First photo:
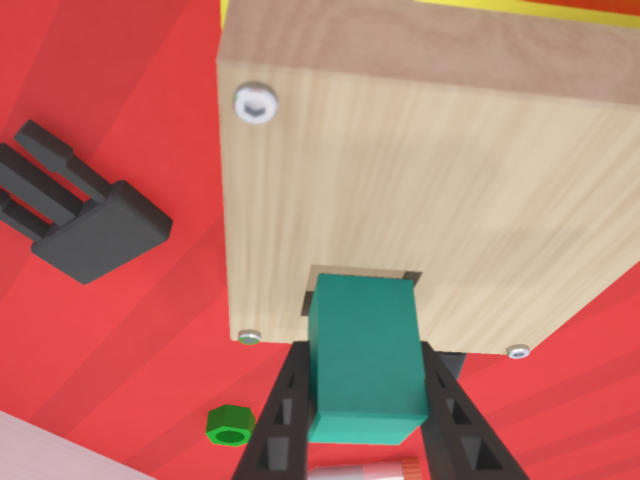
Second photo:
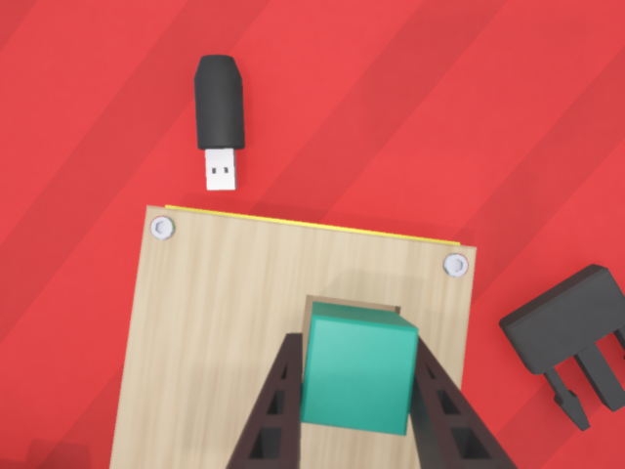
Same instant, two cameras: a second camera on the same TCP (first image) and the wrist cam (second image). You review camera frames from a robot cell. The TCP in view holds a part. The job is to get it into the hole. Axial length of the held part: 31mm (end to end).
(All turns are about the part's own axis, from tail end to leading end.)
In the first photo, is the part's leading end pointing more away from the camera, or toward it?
Away
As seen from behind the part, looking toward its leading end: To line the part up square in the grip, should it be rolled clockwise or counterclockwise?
Counterclockwise
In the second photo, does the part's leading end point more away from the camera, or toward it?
Away
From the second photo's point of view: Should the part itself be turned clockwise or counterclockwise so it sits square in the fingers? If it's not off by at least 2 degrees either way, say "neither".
Counterclockwise
